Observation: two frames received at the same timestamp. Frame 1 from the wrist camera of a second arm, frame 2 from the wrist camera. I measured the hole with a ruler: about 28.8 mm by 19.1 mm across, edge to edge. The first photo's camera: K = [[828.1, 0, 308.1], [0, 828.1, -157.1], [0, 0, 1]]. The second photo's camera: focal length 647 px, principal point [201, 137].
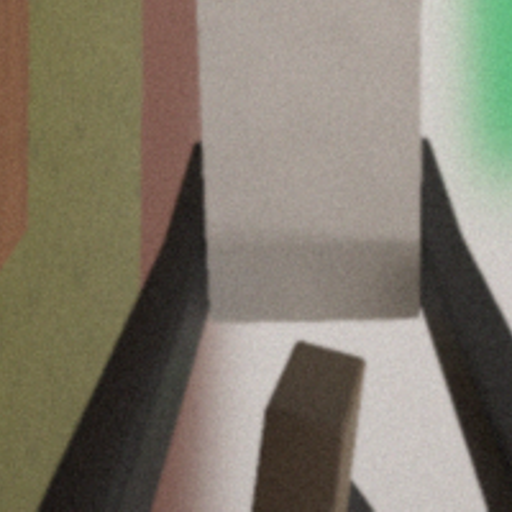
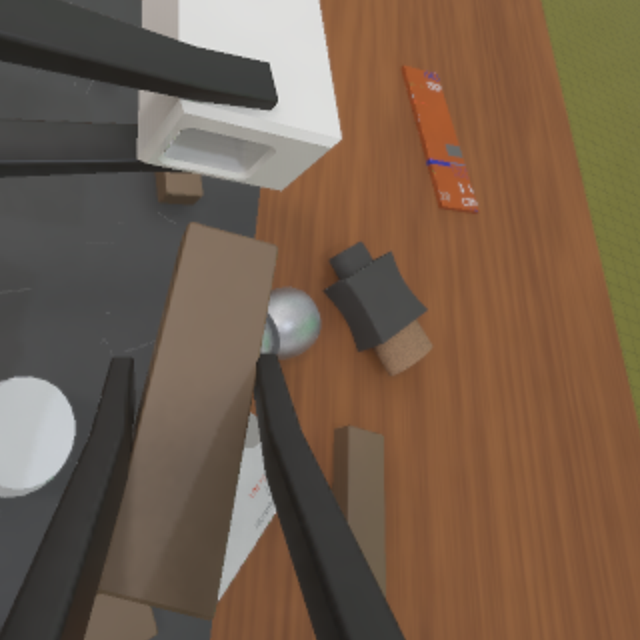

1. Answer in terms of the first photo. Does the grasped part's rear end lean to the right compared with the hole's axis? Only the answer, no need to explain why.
No

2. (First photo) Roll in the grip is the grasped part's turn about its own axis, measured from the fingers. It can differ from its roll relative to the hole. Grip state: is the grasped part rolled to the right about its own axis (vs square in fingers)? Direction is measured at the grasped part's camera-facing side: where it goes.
Yes

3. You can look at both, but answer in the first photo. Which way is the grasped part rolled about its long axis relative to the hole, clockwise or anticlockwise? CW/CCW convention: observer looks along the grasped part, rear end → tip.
Anticlockwise

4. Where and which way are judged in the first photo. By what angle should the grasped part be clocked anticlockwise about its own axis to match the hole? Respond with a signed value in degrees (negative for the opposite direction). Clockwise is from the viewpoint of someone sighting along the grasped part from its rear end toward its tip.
-14.3

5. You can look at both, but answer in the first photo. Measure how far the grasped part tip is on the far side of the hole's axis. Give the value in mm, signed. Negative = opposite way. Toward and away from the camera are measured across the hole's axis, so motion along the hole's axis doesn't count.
1.0

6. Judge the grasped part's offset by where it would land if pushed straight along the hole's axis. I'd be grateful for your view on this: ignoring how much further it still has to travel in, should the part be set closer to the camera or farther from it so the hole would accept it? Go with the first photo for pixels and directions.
closer

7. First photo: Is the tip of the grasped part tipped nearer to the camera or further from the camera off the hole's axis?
Further

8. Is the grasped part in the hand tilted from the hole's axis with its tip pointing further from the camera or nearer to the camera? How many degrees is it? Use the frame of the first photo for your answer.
Further, 11.3 degrees
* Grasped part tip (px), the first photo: [318, 380]
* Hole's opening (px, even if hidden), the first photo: [301, 251]
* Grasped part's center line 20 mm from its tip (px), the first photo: [305, 482]
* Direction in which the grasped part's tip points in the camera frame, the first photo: [0.14, -0.99, 0.02]
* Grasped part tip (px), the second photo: [228, 241]
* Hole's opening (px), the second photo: [217, 155]
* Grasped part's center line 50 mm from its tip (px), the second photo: [187, 433]
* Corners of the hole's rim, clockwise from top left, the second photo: [186, 129], [273, 149], [244, 178], [161, 161]
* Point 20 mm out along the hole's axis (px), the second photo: [219, 214]
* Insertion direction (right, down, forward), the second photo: [-0.02, -0.84, 0.54]
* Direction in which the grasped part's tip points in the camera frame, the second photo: [0.22, -0.85, 0.48]
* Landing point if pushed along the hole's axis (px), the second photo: [224, 151]
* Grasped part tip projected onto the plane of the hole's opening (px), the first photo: [316, 247]

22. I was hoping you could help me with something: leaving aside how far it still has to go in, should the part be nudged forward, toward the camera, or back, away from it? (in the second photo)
back
